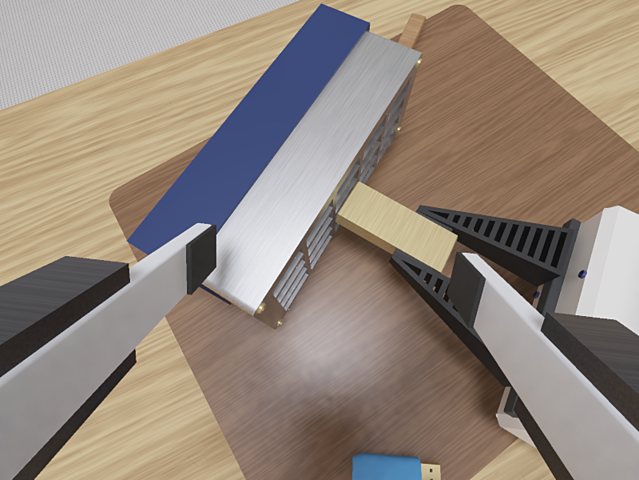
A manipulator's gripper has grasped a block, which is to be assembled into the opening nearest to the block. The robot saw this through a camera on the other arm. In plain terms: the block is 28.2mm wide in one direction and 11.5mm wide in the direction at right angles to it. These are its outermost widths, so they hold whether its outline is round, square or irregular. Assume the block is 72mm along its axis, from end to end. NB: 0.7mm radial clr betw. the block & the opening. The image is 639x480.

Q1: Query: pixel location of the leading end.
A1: [346, 201]

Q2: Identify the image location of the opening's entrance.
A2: [347, 191]

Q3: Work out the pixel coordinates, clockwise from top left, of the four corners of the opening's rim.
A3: [359, 168], [357, 178], [335, 213], [336, 205]

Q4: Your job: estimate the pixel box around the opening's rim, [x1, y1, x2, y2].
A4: [335, 168, 359, 213]

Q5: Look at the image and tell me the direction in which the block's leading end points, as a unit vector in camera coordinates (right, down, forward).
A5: [-0.86, -0.50, 0.12]

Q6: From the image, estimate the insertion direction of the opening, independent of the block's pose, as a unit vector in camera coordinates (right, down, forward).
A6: [-0.86, -0.47, 0.20]

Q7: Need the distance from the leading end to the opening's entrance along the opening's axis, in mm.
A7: 2.3

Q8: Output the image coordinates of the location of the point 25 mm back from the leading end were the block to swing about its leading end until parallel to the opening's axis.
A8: [380, 218]

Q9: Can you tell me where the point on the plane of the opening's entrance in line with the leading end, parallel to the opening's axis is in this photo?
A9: [343, 199]

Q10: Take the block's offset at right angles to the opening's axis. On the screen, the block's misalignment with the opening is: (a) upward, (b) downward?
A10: (b) downward

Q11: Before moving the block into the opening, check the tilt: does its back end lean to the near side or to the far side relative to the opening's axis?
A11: Far side

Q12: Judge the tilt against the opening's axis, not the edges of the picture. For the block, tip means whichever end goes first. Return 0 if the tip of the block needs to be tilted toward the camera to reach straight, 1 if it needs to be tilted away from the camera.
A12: 1

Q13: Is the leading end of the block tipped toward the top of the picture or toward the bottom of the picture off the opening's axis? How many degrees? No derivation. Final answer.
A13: 2° up

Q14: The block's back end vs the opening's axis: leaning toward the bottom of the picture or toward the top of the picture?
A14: Down
